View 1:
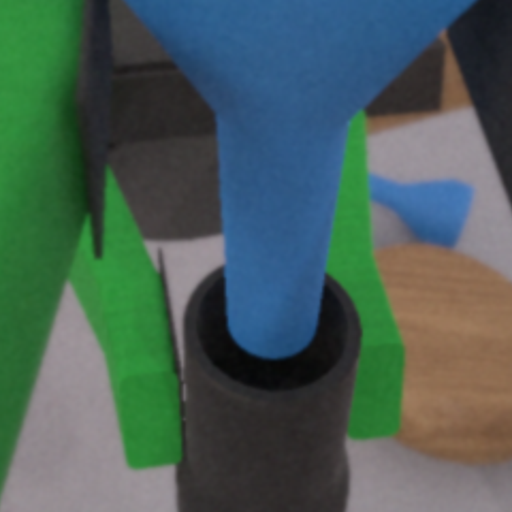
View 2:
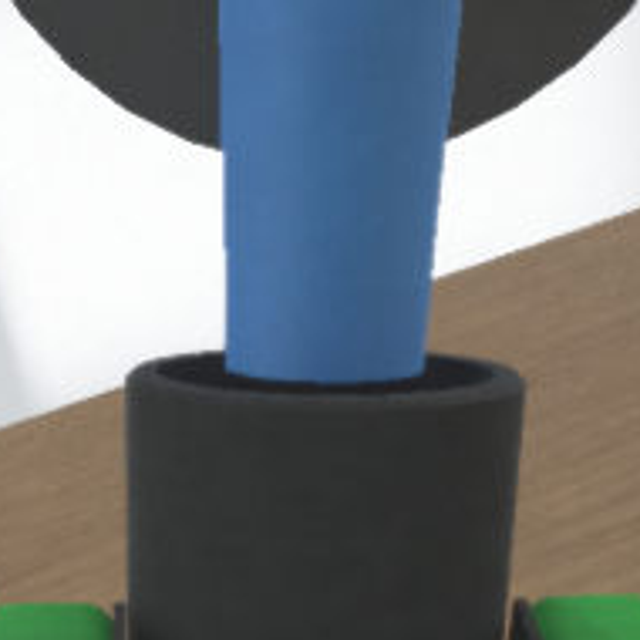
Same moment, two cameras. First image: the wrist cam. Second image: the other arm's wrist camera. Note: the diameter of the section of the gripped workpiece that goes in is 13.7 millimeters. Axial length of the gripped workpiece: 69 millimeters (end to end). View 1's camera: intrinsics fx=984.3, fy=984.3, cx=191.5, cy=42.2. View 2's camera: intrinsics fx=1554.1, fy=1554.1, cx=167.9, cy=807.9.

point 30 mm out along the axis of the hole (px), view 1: (282, 152)

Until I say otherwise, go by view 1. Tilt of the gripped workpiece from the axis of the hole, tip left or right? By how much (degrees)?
0°

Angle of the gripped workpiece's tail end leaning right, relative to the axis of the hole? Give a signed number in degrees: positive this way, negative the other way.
0
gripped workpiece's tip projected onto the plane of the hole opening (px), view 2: (323, 371)
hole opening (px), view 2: (323, 370)
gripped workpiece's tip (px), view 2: (323, 367)
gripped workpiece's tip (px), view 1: (271, 319)
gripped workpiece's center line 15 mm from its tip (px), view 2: (336, 70)
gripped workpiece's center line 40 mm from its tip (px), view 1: (284, 77)

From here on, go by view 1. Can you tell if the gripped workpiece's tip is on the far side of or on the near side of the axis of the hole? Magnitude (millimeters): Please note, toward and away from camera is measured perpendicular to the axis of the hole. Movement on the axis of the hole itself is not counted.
far side, 0.4 mm
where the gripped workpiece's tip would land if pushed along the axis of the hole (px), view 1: (271, 320)
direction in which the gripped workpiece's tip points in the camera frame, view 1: [0.02, 0.78, 0.63]
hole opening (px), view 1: (271, 323)
